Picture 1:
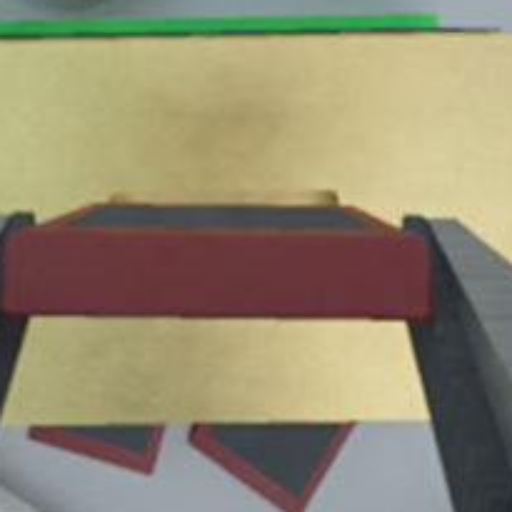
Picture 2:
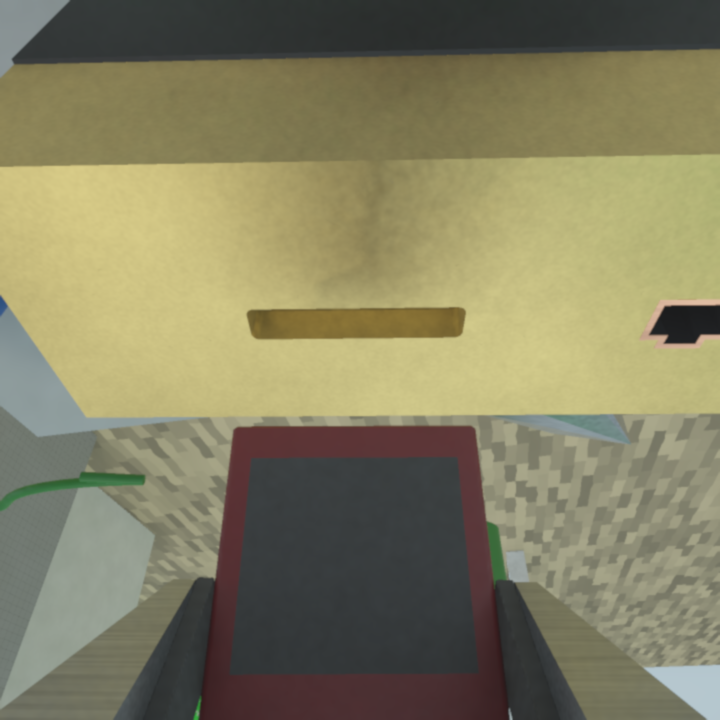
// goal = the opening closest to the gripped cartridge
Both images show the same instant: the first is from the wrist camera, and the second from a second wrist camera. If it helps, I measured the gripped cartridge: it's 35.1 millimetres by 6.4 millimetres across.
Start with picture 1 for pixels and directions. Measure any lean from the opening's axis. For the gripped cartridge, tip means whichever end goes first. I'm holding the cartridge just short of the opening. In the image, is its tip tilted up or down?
Down
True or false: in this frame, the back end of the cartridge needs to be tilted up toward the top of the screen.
False
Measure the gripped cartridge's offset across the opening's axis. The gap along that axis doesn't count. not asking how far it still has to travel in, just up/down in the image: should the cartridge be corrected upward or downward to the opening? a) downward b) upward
a
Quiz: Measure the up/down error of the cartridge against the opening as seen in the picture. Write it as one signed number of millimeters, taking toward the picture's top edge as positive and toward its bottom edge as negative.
+3 mm
